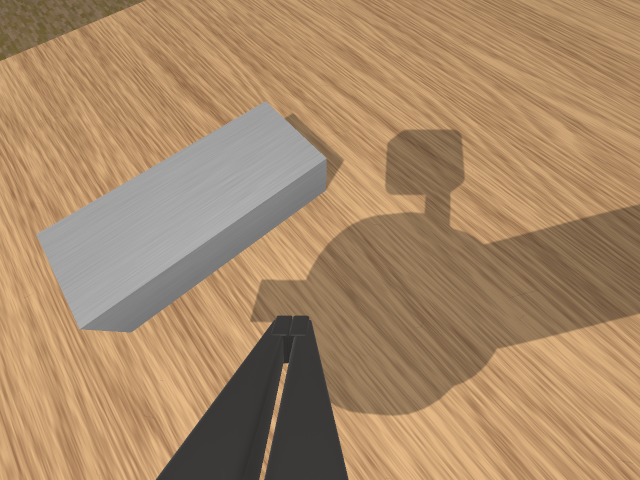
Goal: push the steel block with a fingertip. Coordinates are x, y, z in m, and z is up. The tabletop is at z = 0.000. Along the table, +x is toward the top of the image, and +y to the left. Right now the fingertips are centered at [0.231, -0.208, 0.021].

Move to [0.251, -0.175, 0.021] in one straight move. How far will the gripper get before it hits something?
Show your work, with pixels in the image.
Path of the gripper's tip: [293, 328] to [230, 288]
Height above the table: 0.021 m to 0.021 m
Nothing is in the way.
Answer: All the way
